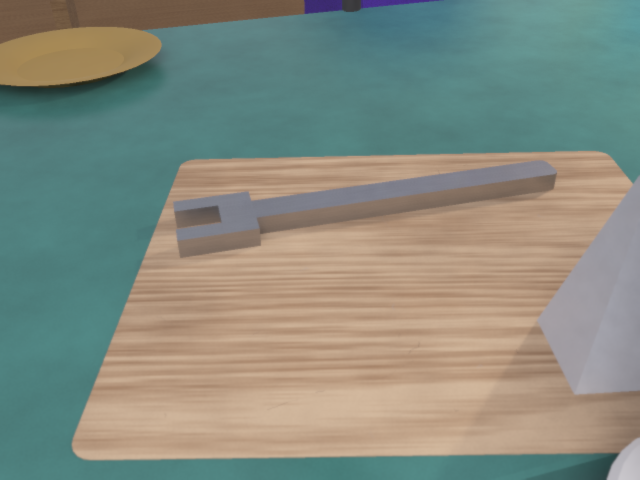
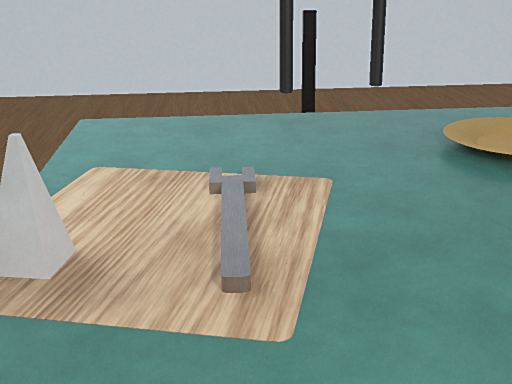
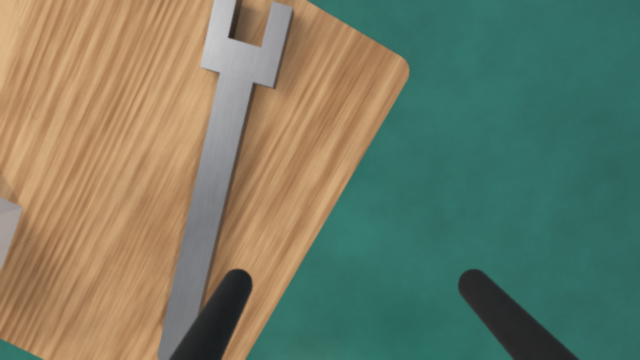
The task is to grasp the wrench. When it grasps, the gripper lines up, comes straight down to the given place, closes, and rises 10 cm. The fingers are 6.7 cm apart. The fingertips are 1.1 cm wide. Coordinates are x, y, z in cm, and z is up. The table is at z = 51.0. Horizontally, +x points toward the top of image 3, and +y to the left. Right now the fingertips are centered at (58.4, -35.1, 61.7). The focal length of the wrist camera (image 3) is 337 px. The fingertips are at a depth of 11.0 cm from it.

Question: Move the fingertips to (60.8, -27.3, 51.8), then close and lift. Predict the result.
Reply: It's held firmly, and lifts cleanly.

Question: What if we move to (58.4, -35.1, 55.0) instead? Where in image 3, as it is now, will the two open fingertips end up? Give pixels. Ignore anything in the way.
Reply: (279, 225) and (407, 225)

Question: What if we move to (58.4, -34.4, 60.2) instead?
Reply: (244, 264) and (424, 264)

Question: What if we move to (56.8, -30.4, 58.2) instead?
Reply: (164, 281) and (316, 281)

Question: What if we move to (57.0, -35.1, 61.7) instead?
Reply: (254, 322) and (454, 323)

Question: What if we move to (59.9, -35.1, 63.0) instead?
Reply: (242, 255) and (478, 255)

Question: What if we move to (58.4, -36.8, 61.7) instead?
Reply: (307, 283) and (512, 284)
